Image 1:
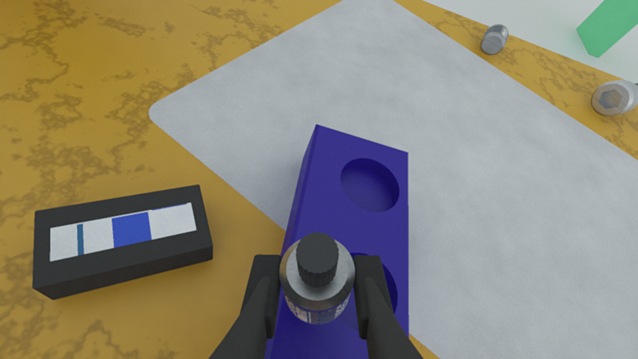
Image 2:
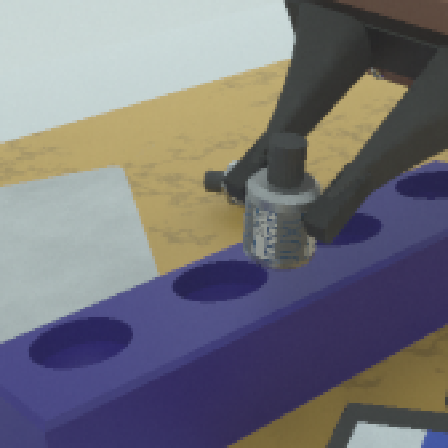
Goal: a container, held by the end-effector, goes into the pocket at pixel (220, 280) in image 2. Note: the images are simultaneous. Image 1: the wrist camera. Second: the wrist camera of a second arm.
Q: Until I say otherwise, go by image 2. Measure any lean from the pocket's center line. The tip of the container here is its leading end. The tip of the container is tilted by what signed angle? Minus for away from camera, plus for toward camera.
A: -11°
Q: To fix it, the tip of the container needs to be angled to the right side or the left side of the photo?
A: It needs to be angled to the right side.
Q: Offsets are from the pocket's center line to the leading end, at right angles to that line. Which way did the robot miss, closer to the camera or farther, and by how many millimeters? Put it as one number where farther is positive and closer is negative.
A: -10.9 mm
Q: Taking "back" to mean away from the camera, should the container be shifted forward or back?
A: back
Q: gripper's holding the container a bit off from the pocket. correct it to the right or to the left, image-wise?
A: to the left
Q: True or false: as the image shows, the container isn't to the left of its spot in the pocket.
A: True
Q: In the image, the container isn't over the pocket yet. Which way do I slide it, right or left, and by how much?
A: Left, 17.9 mm
